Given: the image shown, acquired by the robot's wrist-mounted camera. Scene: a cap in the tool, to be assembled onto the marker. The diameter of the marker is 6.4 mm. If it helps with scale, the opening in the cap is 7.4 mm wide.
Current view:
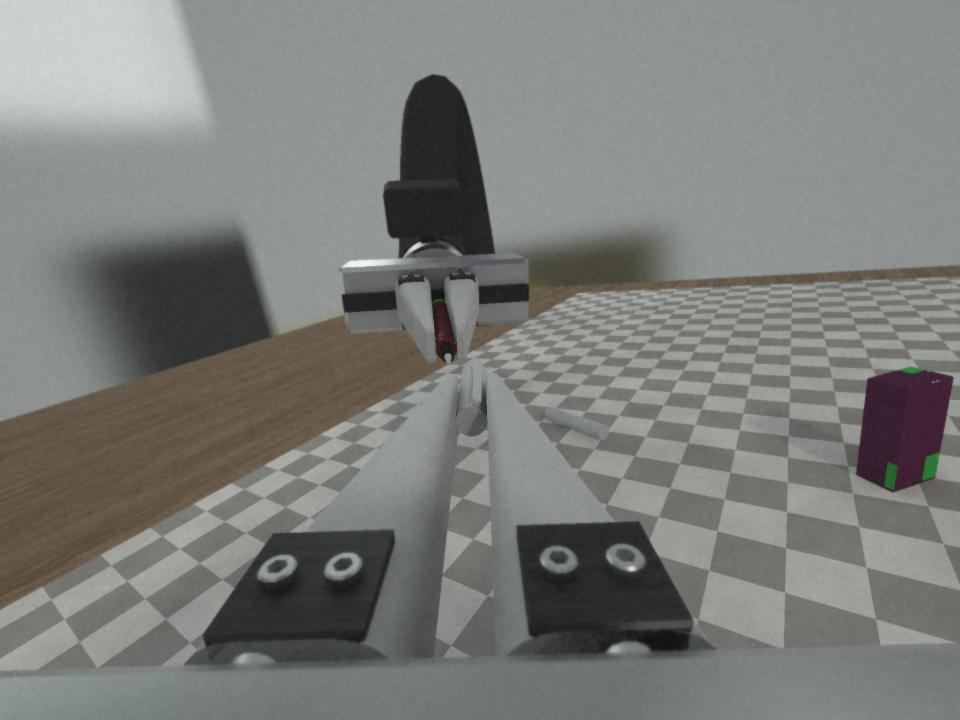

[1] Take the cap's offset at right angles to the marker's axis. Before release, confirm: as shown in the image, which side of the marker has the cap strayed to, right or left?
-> Right
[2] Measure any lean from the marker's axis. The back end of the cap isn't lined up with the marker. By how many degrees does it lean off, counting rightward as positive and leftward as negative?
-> -6°
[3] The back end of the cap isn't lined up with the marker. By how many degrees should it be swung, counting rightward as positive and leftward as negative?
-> +6°
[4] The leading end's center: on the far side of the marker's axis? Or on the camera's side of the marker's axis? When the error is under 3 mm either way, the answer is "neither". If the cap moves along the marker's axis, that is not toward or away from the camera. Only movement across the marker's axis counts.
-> far side
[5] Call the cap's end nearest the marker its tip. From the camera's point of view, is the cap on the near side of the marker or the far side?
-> The far side.
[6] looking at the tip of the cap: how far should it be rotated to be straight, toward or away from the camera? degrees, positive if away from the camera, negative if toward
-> -4°
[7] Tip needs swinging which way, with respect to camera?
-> Toward the camera.
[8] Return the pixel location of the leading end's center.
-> x=473, y=372
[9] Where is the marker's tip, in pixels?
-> x=448, y=361
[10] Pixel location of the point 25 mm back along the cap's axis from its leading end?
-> x=472, y=392
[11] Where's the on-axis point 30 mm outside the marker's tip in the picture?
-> x=453, y=389
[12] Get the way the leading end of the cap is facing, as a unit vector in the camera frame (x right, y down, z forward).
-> [0.00, -0.28, 0.96]
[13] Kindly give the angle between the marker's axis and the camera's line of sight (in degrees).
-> 20
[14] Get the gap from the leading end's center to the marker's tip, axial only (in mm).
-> 3.3
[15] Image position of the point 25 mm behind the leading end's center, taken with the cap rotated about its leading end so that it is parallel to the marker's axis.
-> x=481, y=395
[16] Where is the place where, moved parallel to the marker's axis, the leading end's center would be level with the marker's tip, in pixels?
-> x=472, y=369
